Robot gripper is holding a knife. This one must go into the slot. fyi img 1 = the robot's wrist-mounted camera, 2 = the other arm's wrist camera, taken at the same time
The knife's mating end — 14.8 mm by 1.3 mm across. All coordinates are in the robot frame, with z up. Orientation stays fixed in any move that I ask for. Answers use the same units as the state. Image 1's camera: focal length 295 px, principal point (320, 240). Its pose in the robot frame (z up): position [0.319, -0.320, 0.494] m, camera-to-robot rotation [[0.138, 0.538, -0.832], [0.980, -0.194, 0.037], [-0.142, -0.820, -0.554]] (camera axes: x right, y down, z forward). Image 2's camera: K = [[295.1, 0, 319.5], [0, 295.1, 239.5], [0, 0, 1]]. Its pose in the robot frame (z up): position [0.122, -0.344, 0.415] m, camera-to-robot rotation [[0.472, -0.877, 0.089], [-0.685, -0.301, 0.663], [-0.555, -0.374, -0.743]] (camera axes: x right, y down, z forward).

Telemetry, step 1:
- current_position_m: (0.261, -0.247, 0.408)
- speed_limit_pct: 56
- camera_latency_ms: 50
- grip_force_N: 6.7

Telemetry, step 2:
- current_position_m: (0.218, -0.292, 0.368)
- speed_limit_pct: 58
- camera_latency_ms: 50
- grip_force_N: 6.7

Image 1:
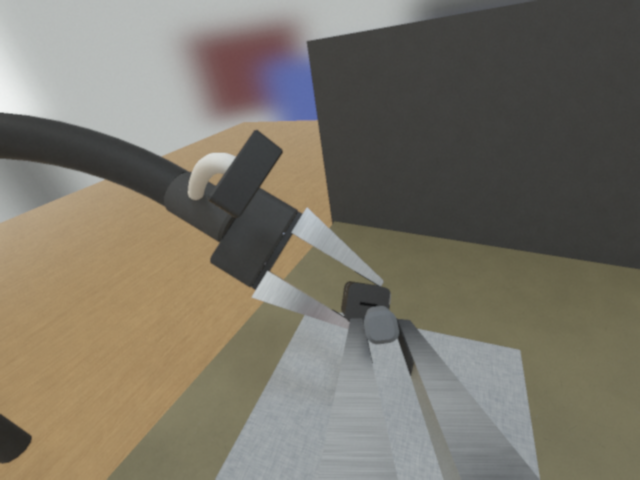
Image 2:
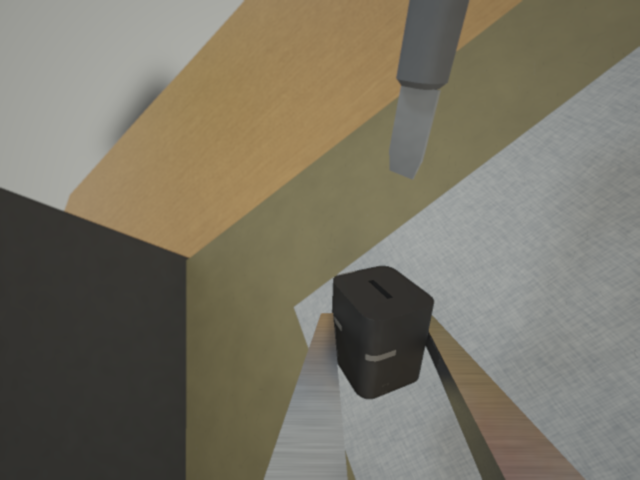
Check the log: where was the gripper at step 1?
(0.261, -0.247, 0.408)
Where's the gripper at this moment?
(0.218, -0.292, 0.368)
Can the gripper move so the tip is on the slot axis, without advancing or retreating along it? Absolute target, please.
(0.218, -0.289, 0.369)
